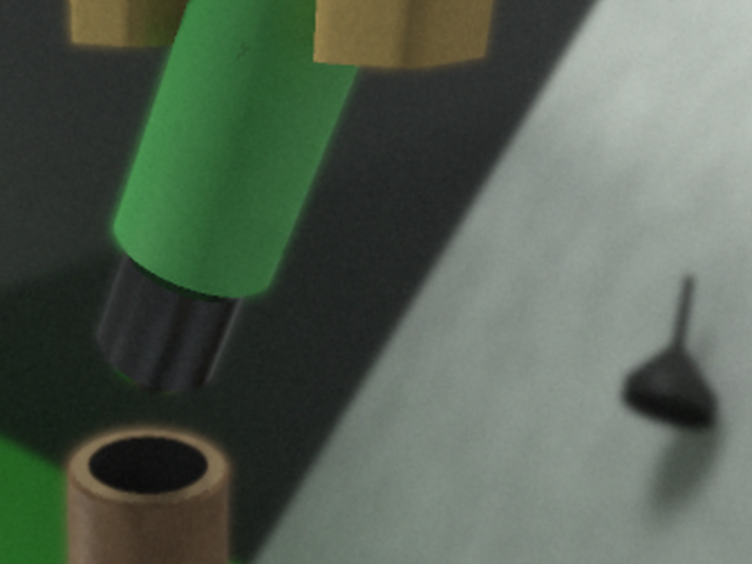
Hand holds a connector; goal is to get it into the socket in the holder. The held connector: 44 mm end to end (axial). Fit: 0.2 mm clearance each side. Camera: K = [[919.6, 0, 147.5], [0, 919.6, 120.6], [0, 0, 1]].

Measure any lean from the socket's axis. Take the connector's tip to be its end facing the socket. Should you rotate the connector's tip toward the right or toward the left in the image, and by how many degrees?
Toward the right, 17°
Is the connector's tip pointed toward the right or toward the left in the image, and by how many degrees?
Toward the left, 17°
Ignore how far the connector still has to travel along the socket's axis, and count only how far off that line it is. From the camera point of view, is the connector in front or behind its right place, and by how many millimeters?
In front, 3.2 mm
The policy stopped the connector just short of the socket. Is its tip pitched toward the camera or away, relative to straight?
Its tip is pitched away from the camera.
